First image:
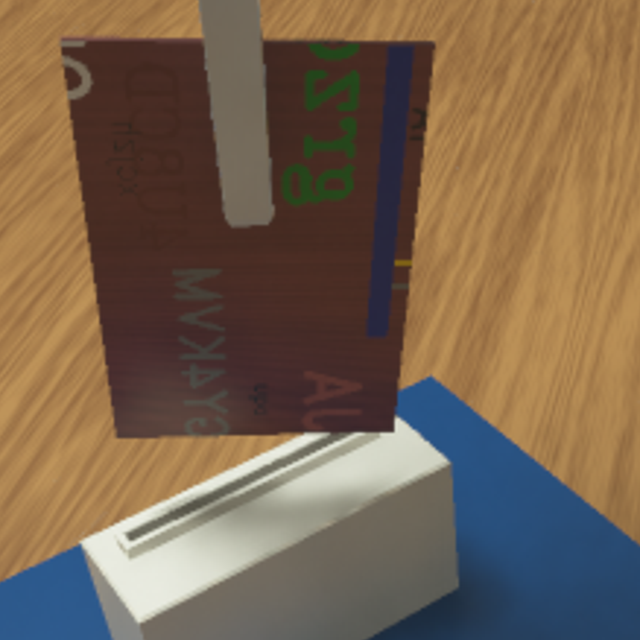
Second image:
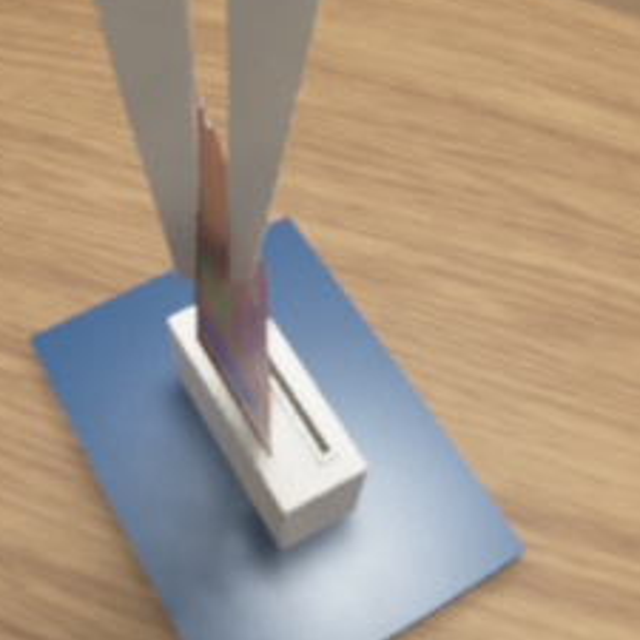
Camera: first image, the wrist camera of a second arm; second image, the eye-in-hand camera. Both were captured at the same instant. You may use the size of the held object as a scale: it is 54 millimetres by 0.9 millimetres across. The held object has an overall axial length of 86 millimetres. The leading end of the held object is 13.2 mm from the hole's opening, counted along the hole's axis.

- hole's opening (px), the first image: (251,476)
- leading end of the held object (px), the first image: (256,434)
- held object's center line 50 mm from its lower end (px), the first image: (253,234)
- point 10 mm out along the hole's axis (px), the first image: (244,439)
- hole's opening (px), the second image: (277,375)
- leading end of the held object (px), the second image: (268,363)
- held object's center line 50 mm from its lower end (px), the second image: (234,286)
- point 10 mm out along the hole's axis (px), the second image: (277,359)
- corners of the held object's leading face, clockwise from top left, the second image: (264,280), (267,279), (272,453), (269,453)
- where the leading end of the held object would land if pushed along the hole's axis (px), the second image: (268,384)
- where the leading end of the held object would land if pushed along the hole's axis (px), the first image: (266,483)

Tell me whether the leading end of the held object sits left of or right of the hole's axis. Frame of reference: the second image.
left

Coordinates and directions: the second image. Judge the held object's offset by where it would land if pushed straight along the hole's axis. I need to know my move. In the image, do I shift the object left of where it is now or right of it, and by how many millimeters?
Right of it, 2.6 mm

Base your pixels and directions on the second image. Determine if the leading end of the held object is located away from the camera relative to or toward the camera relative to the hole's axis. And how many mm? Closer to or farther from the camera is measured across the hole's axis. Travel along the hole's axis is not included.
toward, 3.1 mm

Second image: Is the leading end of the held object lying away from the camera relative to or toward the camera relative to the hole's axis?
toward

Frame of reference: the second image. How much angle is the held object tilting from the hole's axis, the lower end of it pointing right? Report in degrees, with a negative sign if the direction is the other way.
8.7

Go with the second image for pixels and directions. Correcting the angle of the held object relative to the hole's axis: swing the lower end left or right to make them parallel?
left

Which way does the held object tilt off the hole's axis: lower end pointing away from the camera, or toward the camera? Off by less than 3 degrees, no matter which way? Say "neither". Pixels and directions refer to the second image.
away

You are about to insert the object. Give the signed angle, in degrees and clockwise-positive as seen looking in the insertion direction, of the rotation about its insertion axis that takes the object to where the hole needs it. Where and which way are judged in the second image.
-28.6°

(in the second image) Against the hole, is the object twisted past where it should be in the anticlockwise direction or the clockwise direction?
clockwise
